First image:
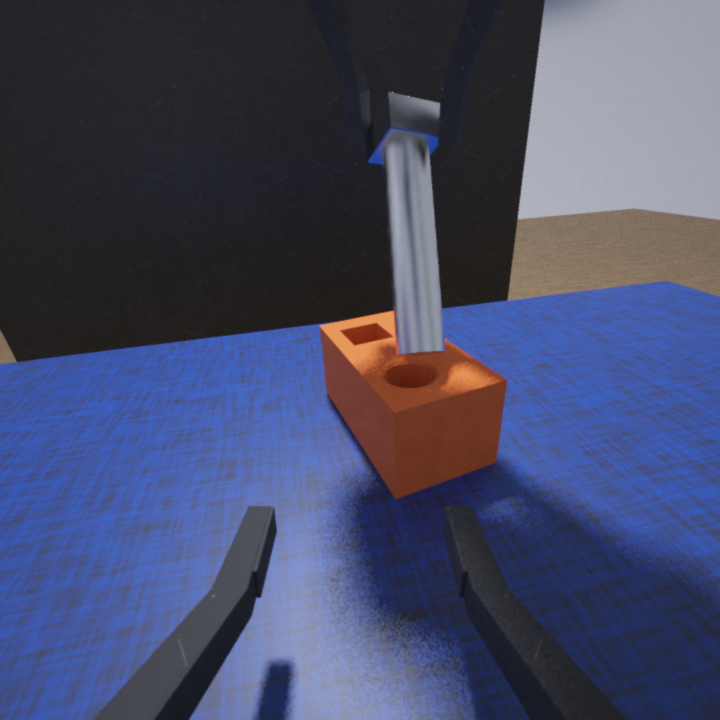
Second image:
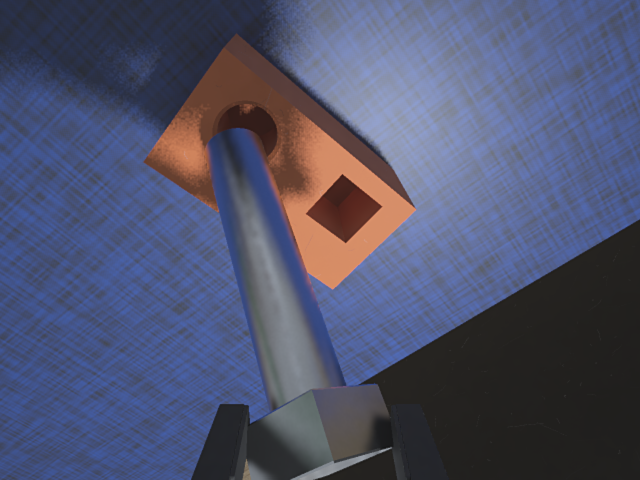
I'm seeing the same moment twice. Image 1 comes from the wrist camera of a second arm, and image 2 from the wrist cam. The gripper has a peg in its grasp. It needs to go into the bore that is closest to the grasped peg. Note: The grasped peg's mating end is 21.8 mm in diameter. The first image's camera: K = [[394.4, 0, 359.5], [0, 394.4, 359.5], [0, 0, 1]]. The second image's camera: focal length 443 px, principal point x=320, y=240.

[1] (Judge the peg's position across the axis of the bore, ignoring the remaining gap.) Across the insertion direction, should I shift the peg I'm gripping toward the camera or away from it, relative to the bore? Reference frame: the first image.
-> I should shift it toward the camera.
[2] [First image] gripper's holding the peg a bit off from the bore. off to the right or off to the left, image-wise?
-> to the right
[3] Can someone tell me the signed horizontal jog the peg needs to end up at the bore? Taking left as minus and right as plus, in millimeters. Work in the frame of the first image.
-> -5.1 mm
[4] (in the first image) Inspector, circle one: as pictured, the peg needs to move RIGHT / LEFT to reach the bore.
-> Left
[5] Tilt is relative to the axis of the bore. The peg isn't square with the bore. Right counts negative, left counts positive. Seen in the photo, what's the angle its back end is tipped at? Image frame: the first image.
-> 5°
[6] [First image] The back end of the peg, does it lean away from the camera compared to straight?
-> Yes
